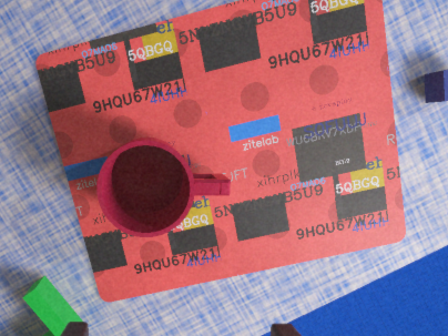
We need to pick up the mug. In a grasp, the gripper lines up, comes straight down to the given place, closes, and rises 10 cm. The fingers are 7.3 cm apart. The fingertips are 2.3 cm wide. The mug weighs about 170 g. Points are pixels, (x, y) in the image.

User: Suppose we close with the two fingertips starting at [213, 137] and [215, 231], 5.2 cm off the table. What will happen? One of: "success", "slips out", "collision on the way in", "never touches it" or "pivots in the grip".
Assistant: success
